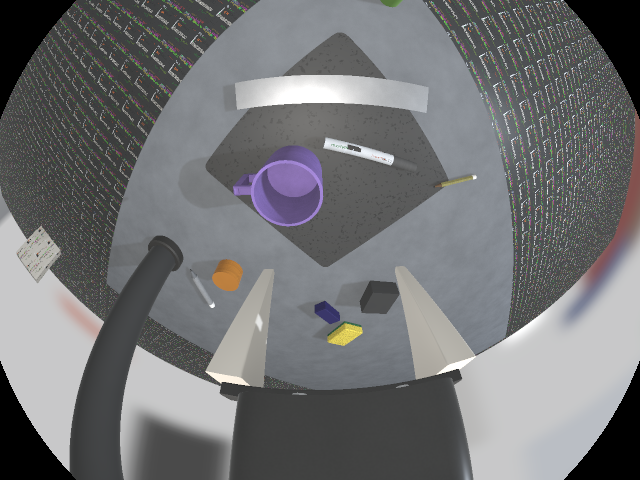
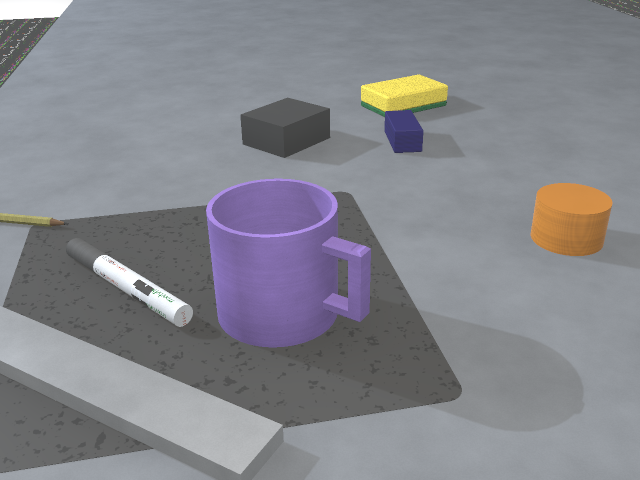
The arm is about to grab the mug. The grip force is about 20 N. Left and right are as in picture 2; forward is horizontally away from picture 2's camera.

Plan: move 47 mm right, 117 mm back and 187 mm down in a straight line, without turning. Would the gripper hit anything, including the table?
No
